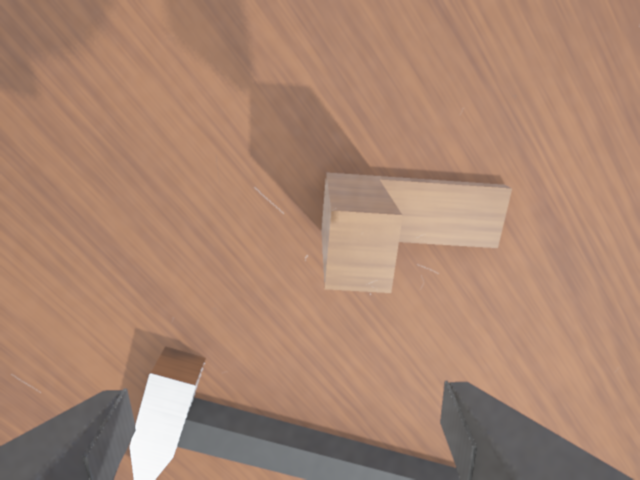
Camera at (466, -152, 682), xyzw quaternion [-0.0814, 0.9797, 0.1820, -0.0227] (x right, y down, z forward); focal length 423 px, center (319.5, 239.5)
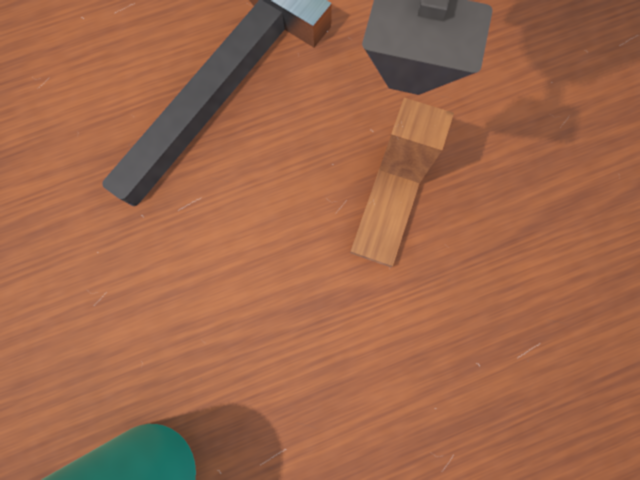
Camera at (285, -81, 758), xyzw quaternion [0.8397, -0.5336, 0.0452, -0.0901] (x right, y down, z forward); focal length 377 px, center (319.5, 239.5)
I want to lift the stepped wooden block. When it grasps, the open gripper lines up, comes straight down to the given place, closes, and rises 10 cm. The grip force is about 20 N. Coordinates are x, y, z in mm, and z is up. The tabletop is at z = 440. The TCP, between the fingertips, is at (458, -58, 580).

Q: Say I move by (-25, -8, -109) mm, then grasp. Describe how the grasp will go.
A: It's held firmly, and lifts cleanly.
